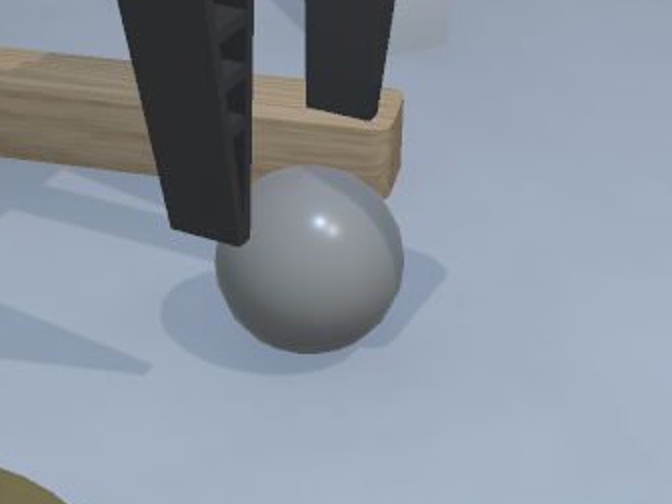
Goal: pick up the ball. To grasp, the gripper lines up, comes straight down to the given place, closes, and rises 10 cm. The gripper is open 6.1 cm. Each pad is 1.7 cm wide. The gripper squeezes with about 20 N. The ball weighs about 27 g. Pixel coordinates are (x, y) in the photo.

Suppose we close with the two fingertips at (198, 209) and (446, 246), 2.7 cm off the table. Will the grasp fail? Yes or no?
No
